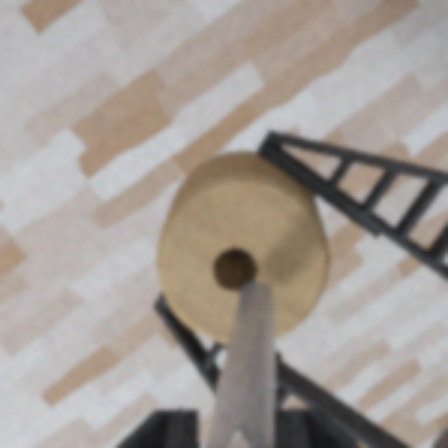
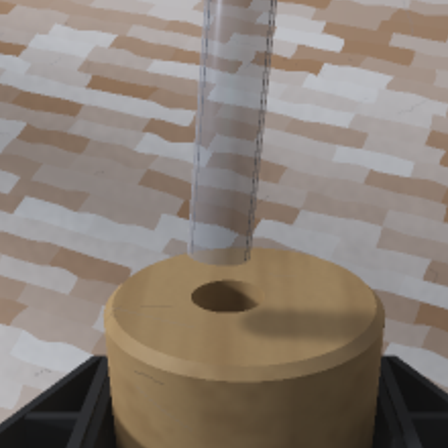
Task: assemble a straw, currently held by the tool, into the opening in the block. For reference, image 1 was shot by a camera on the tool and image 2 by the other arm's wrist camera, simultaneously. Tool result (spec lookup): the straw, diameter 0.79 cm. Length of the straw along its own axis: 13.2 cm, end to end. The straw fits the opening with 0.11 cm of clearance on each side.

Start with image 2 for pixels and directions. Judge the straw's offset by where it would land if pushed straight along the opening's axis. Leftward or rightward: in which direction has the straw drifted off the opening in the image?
Leftward
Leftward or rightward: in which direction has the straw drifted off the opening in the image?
Leftward
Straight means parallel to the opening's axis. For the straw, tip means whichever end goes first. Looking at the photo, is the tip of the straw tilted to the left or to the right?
To the left.
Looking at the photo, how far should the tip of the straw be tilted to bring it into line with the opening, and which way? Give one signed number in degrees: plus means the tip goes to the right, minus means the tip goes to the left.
6°
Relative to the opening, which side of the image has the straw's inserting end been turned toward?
Left
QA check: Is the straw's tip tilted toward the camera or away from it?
The tip is tilted 5° toward the camera.
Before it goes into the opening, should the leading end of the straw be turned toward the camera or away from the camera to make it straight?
away
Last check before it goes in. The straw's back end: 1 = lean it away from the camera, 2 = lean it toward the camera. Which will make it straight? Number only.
2
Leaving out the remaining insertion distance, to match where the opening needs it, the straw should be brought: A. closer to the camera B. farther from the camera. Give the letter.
B
